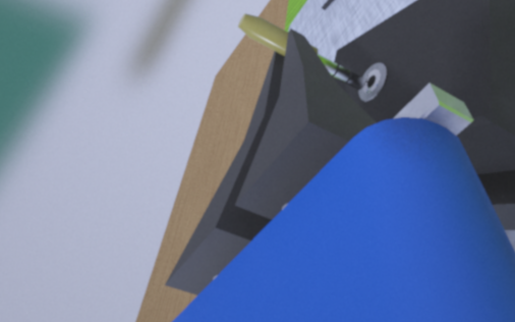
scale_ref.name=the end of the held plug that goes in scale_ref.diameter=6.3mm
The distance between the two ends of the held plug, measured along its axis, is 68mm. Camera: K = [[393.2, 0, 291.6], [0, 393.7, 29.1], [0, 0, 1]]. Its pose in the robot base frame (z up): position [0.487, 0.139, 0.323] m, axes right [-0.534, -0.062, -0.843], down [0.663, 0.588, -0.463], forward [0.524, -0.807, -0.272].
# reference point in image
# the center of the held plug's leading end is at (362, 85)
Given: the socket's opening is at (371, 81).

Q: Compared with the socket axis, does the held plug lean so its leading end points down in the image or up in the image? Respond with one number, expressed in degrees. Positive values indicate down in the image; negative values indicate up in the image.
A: 0
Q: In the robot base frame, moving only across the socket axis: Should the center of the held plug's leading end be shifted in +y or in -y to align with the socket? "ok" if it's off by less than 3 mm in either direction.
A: ok
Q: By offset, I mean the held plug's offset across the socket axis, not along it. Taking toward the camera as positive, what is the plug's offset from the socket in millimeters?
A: -2.0 mm
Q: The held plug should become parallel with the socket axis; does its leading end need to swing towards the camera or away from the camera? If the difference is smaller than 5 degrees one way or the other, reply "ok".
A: ok
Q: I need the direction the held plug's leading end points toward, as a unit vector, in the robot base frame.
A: [0.00, 0.00, -1.00]
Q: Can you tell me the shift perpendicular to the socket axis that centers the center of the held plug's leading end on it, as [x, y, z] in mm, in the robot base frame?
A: [-4.1, -0.4, 0.0]
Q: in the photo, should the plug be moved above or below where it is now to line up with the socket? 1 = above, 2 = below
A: 1
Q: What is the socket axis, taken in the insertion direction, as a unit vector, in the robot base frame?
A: [0.00, 0.00, -1.00]
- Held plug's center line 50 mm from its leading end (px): (275, 38)
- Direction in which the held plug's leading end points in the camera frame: [0.84, 0.46, 0.27]
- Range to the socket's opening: 19.7 cm
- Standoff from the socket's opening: 2.2 mm
